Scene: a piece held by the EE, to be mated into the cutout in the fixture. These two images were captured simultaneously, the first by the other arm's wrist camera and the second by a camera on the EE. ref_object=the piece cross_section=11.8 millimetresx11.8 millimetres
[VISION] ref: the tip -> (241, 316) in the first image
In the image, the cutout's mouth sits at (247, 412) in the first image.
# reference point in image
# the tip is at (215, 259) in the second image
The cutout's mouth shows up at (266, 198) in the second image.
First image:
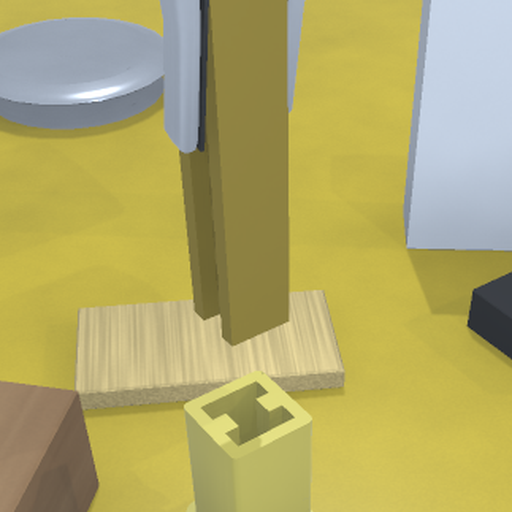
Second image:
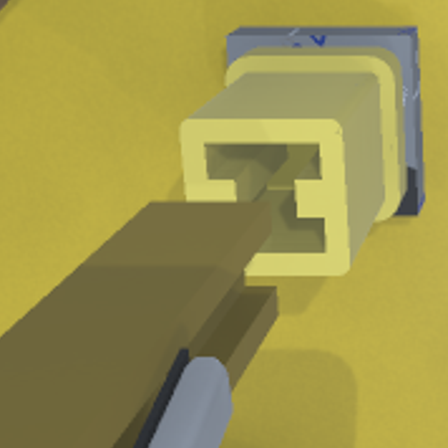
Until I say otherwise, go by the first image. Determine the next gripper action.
It's lined up and straight, so slide it straight in.
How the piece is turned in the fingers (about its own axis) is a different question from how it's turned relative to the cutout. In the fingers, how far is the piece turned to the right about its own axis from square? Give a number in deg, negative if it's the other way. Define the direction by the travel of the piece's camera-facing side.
0
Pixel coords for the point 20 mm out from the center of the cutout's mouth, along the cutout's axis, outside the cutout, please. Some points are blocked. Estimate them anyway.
(243, 328)
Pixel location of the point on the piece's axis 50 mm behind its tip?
(226, 15)
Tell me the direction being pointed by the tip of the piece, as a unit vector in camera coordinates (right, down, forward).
[-0.01, 0.70, 0.72]
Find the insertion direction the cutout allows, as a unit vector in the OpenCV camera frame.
[-0.01, 0.70, 0.72]
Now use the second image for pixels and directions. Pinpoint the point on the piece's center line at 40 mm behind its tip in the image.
(82, 419)
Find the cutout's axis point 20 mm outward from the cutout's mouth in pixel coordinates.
(224, 249)
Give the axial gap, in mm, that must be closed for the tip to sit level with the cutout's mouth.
22.8 mm
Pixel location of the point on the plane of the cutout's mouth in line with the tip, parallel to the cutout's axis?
(264, 200)
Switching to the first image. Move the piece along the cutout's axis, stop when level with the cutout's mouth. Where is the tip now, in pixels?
(246, 413)
